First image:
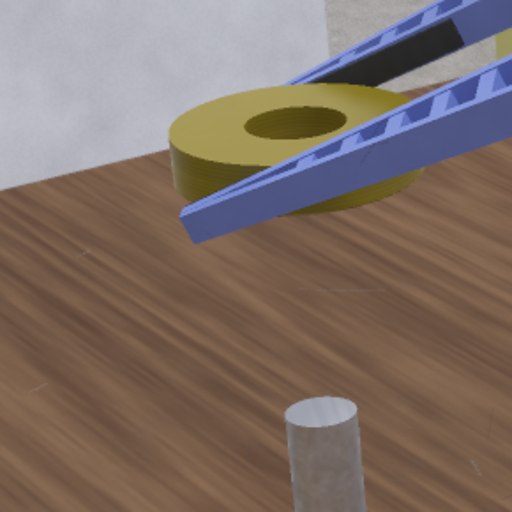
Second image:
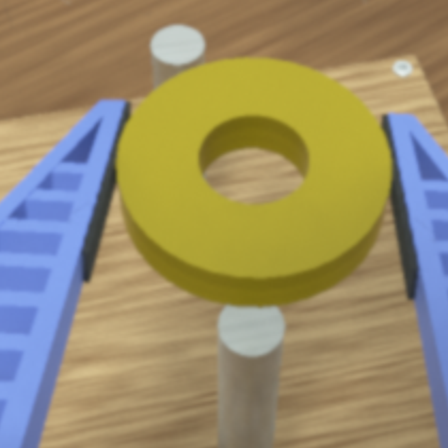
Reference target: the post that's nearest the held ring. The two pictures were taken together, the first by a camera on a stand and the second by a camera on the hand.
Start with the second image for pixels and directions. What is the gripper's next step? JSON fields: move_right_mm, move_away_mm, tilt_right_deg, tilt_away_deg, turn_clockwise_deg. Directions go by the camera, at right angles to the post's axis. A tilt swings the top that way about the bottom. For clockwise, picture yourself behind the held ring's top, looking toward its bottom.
{"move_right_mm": 0.7, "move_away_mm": 0.5, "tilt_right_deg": 0, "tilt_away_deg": 0, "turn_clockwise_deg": 0}
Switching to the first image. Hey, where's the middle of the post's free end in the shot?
(321, 411)
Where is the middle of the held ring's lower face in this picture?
(300, 172)
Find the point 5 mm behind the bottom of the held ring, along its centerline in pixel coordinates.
(297, 137)
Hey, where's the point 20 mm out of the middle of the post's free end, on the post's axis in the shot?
(307, 277)
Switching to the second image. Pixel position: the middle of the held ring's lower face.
(252, 191)
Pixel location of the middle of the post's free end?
(251, 325)
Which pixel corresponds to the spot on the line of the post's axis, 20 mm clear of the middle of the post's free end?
(255, 253)
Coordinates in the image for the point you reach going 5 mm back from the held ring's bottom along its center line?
(253, 167)
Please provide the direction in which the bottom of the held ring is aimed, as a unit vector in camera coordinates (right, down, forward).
[-0.01, 0.69, 0.73]
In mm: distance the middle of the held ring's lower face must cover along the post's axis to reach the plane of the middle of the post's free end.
35.2 mm
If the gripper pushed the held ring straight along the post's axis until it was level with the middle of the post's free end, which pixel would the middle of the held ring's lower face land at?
(246, 328)
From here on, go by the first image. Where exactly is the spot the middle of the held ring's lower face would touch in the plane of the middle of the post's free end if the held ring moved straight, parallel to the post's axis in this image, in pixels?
(324, 413)
